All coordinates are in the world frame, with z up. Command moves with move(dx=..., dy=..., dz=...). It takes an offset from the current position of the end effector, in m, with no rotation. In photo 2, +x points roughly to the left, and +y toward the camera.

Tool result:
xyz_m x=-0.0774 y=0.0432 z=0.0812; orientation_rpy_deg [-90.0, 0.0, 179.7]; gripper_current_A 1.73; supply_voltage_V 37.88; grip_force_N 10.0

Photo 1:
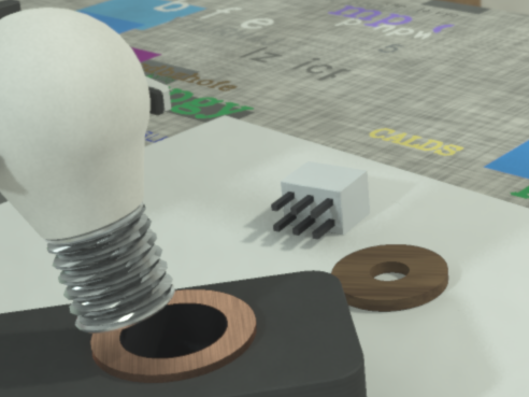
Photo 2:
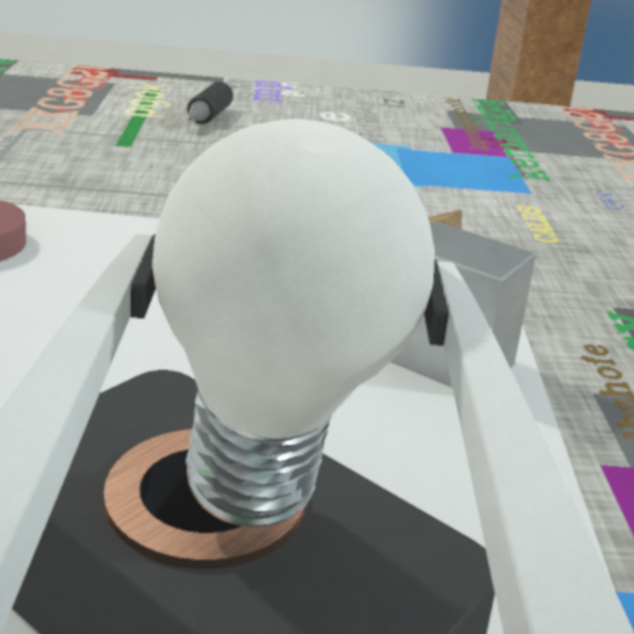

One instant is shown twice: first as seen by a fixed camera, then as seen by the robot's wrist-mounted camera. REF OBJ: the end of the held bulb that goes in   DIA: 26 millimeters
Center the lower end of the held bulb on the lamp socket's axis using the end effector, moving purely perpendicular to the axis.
move(dx=0.0090, dy=-0.0056, dz=0.0000)
